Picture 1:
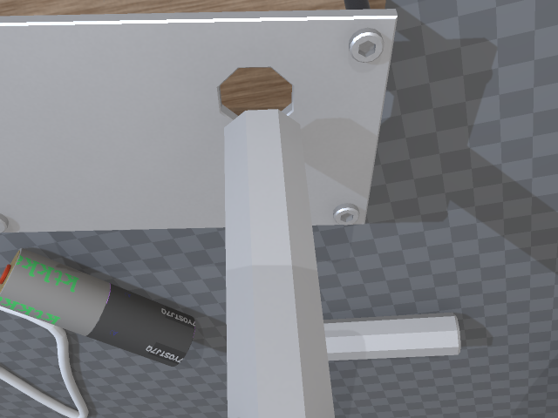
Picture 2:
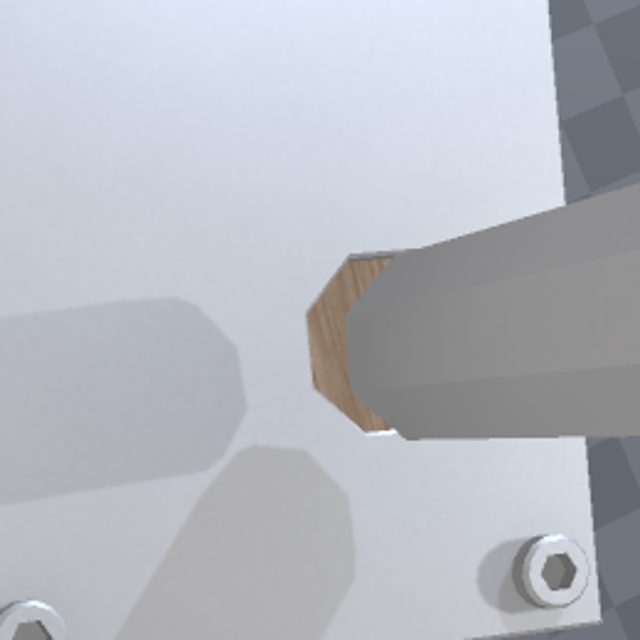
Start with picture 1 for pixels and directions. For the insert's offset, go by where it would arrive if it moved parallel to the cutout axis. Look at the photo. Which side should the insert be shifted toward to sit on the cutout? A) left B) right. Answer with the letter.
A

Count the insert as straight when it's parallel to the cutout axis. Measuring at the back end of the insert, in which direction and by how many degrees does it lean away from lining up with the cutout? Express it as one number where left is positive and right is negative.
-2.6°

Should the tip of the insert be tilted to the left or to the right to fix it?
The tip should be tilted to the right.

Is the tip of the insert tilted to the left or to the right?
The tip is tilted to the left.

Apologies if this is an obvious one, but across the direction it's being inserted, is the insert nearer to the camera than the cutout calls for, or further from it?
further

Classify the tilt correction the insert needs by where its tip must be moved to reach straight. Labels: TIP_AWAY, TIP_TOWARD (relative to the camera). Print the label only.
TIP_AWAY

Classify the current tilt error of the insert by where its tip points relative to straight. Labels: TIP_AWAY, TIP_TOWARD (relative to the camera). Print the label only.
TIP_TOWARD
